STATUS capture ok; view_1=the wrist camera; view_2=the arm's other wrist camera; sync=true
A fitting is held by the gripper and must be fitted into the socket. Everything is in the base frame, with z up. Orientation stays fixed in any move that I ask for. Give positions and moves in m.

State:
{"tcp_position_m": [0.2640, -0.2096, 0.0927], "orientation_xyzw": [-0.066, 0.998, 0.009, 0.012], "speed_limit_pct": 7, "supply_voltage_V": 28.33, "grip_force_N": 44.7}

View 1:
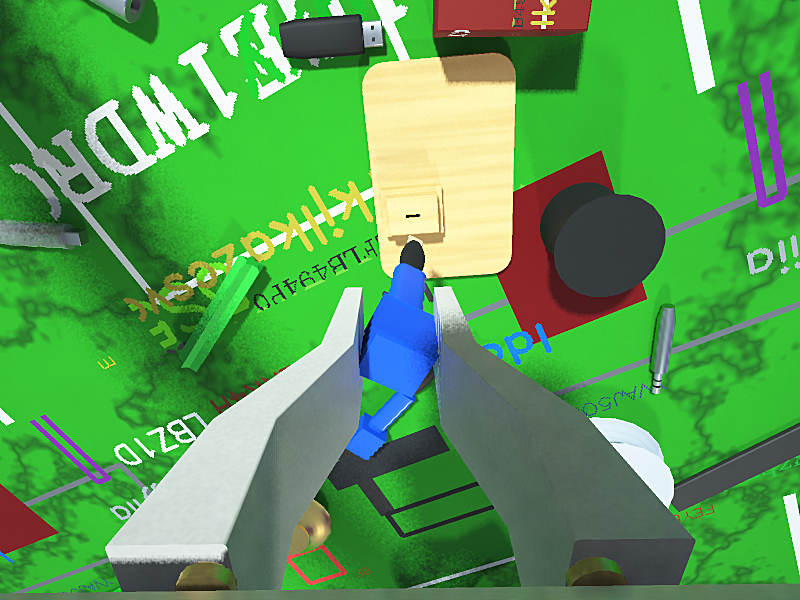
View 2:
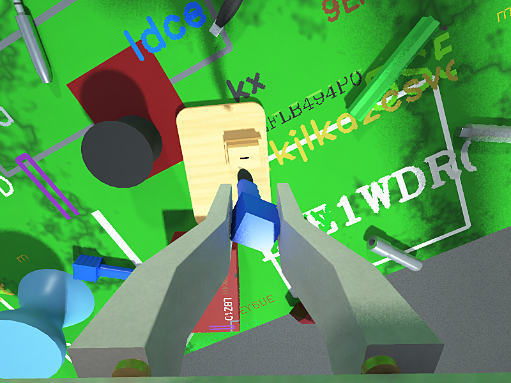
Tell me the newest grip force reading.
44.7 N
